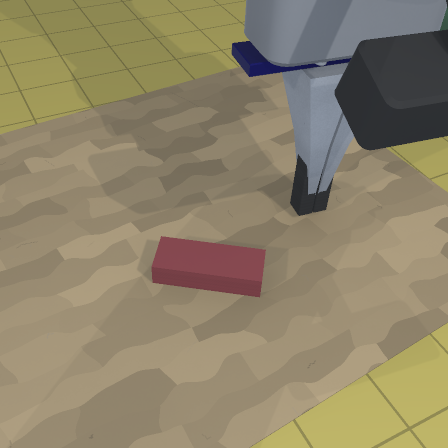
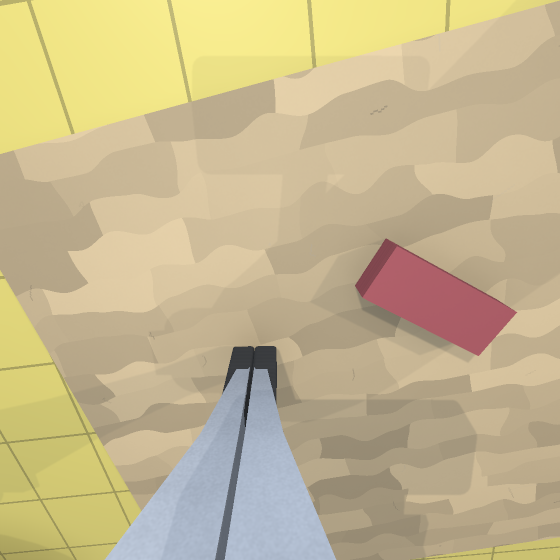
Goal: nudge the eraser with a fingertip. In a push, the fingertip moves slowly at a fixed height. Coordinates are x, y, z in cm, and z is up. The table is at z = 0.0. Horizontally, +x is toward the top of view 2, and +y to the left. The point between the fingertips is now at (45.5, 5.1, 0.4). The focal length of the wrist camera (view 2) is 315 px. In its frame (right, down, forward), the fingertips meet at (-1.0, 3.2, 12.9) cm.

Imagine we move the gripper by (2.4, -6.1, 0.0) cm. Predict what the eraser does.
It slides, and turns clockwise by about 15° (seen from above).
